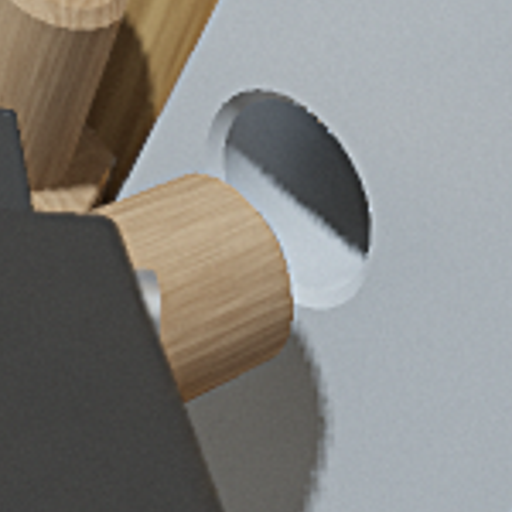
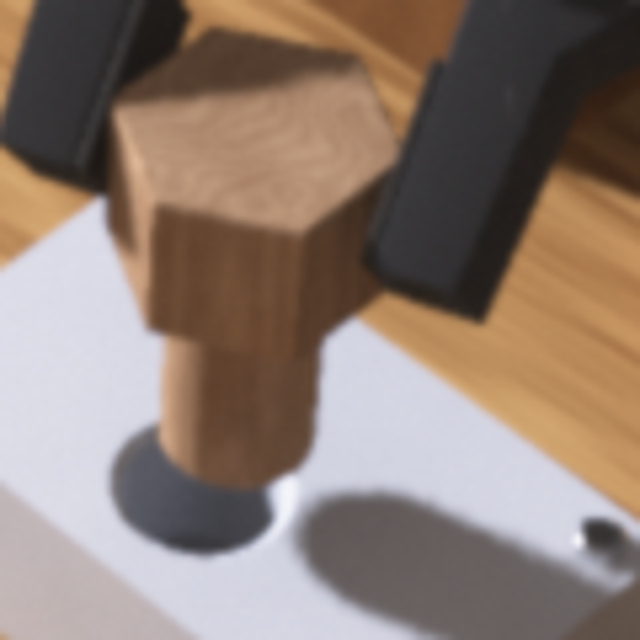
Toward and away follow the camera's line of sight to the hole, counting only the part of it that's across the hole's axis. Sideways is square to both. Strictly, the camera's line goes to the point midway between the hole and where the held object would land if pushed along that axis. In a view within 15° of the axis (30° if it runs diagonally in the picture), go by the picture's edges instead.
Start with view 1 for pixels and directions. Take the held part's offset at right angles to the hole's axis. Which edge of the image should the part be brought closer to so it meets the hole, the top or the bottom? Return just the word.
top
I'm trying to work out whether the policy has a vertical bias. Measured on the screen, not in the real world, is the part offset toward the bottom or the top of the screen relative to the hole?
Bottom
